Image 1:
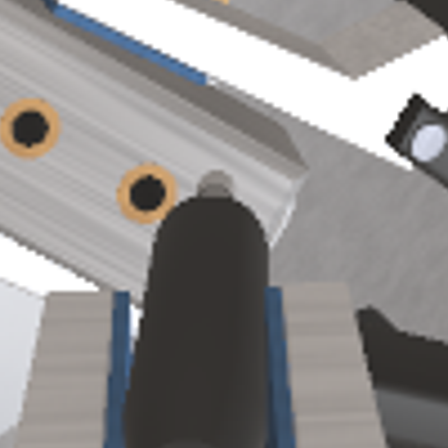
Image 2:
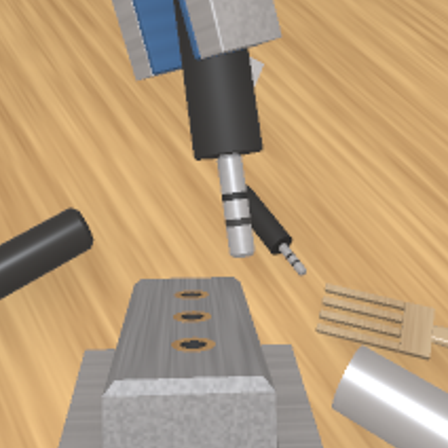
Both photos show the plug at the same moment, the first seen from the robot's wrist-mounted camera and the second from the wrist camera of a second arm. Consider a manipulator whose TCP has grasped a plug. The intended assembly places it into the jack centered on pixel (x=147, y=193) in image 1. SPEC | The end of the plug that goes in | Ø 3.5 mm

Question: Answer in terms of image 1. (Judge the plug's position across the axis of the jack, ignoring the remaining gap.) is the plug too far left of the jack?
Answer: no
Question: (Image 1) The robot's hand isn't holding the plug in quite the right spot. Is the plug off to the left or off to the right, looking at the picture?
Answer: It's off to the right.
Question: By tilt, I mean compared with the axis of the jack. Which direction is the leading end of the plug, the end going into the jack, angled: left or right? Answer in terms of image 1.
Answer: right
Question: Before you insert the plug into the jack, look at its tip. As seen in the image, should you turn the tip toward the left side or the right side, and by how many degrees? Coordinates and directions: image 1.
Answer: The left side, 10 degrees
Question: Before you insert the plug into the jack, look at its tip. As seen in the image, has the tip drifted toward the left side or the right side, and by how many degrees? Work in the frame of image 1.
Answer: The right side, 10 degrees
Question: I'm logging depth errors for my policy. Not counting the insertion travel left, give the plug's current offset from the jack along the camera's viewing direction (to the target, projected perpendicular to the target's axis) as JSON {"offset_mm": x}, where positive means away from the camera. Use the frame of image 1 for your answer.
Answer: {"offset_mm": -3}
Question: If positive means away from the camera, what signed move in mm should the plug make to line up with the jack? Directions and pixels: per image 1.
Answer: +3 mm
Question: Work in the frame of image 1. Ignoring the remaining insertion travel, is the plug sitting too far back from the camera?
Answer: No.
